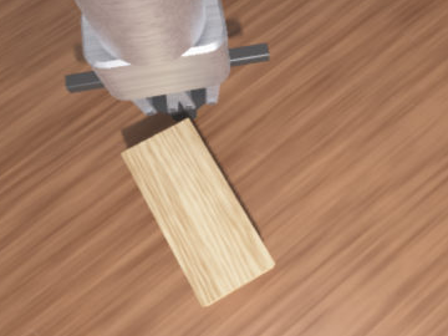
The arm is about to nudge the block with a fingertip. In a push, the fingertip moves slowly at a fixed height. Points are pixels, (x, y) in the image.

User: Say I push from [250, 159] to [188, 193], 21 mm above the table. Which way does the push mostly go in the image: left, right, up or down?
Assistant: left

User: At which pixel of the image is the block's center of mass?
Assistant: [198, 212]

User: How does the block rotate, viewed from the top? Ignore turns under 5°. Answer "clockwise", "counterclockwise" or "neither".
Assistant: counterclockwise
